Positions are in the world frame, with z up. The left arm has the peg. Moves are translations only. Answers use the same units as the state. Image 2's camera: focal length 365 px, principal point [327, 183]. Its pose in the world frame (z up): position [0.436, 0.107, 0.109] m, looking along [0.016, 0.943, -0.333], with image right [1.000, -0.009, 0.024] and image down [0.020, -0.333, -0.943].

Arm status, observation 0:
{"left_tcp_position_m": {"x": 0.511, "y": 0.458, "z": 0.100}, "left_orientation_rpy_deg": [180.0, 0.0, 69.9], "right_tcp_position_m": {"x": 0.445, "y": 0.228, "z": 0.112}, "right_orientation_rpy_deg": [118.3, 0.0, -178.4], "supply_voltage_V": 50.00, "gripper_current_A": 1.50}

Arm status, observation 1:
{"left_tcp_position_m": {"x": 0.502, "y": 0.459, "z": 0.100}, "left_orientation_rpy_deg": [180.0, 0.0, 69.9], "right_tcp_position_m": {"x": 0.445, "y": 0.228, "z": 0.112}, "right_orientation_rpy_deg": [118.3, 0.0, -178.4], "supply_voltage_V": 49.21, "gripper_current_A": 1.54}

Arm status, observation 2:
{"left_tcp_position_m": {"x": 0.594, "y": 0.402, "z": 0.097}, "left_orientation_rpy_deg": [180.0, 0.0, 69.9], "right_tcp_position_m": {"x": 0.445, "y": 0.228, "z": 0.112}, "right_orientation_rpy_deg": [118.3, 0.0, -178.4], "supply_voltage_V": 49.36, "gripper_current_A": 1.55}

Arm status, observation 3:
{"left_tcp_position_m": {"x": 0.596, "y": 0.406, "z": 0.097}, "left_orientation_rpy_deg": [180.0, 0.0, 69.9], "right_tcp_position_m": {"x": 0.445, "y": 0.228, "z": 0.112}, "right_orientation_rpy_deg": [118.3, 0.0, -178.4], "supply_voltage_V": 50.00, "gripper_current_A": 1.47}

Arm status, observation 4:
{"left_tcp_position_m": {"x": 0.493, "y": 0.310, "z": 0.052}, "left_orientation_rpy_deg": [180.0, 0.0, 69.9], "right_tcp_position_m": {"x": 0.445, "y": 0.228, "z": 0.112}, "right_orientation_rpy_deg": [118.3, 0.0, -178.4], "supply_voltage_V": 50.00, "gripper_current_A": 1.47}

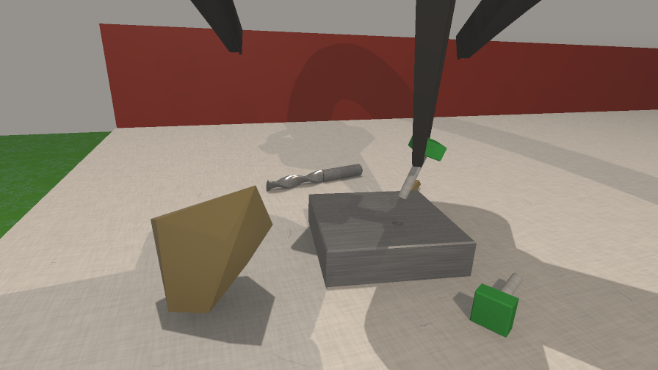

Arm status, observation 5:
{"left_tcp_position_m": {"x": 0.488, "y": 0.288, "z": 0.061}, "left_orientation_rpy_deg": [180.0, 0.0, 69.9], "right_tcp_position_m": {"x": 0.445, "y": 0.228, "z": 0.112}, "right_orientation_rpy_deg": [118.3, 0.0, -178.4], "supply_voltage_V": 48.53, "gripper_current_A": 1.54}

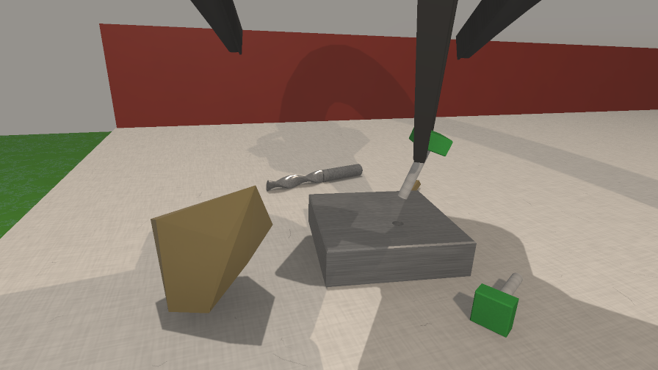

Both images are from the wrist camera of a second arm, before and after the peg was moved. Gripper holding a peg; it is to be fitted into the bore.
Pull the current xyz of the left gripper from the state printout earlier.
{"x": 0.488, "y": 0.288, "z": 0.061}
